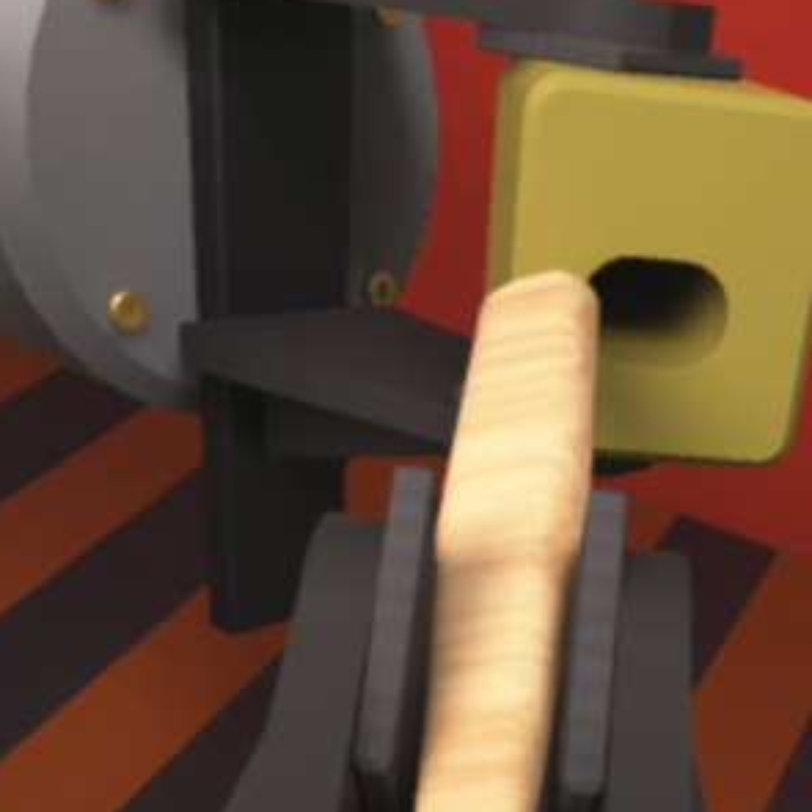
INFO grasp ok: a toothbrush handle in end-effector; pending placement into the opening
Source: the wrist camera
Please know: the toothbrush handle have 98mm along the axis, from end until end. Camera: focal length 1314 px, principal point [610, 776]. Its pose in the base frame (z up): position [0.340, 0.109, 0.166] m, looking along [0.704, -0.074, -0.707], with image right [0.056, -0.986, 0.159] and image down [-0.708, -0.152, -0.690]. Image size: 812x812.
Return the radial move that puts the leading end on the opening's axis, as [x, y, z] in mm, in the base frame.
[1.3, -9.8, -0.6]
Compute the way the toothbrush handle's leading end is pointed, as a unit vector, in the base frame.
[1.00, 0.04, -0.03]
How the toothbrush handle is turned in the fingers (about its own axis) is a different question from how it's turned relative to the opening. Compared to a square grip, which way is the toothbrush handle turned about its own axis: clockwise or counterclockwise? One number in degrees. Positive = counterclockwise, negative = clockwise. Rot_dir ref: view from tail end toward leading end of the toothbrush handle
+21
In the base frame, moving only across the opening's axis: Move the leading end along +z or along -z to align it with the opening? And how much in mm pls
-z, 0.6 mm
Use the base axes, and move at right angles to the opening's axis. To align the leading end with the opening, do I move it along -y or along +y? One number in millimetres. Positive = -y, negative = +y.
+9.8
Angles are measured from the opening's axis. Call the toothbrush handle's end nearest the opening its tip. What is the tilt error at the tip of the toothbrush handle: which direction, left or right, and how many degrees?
Right, 8°
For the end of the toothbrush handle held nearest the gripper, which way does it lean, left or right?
left
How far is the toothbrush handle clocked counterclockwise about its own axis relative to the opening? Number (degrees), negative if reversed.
+21
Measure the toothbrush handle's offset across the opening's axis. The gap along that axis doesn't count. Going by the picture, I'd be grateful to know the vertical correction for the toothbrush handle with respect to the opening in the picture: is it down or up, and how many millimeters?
Down, 1.9 mm
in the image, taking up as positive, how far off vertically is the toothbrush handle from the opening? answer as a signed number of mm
+1.9 mm
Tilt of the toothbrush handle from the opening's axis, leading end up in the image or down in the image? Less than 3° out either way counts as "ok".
Up
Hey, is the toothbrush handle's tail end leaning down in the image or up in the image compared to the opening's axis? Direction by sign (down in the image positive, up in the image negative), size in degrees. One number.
+12
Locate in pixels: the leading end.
[541, 294]
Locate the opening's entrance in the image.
[653, 312]
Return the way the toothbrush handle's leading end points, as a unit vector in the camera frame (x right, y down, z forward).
[0.02, -0.69, 0.72]
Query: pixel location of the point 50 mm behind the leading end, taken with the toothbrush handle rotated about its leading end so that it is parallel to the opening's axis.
[622, 492]
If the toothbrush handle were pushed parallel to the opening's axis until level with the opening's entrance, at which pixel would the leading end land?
[540, 292]
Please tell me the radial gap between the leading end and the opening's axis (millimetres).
9.9 mm
